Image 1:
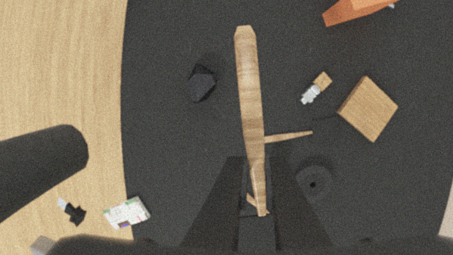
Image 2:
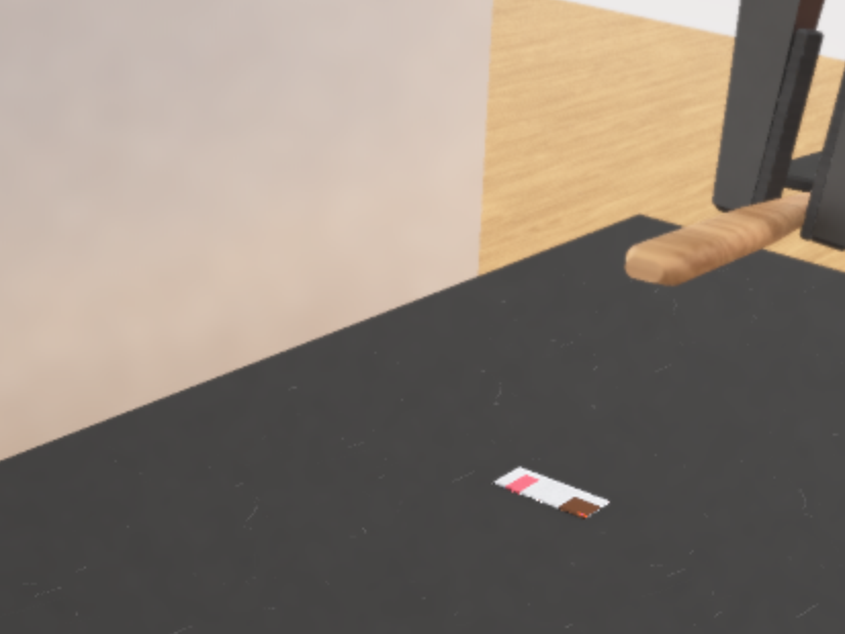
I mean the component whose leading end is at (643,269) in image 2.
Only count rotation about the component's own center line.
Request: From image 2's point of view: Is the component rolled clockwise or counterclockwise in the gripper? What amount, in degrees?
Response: Counterclockwise, 4°

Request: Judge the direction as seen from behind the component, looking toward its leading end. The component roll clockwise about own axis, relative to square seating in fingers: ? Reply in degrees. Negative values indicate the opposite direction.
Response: +4
